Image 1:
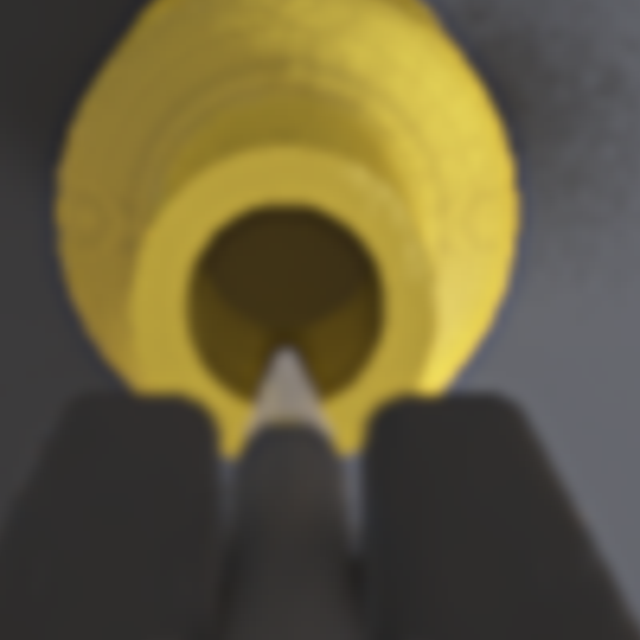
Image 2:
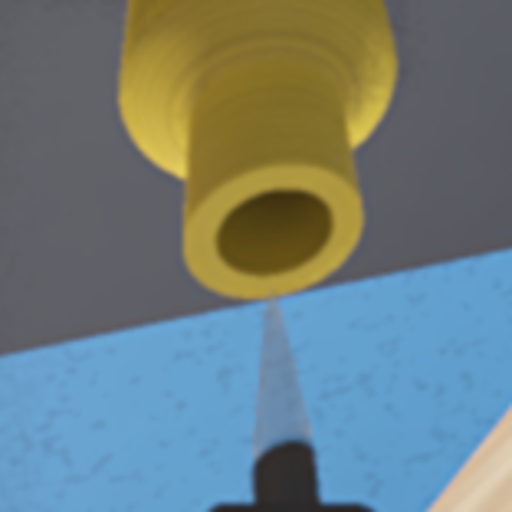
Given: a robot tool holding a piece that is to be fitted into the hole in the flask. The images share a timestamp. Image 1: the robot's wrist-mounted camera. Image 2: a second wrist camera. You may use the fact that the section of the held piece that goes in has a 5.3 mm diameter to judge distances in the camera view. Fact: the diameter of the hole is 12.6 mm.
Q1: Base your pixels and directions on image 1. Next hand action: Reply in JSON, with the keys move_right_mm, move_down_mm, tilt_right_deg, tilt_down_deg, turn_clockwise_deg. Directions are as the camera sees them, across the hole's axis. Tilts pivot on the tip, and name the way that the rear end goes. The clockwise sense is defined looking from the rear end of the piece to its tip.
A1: {"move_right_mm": -0.1, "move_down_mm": -0.9, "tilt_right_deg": 0, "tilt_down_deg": 0, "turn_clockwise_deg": 0}
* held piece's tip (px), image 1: (286, 361)
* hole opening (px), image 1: (285, 305)
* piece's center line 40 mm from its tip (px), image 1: (290, 599)
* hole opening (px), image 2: (276, 232)
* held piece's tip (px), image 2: (271, 294)
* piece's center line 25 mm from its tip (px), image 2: (285, 473)
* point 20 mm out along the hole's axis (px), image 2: (284, 352)
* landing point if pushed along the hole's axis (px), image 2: (267, 235)
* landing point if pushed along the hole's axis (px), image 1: (286, 320)
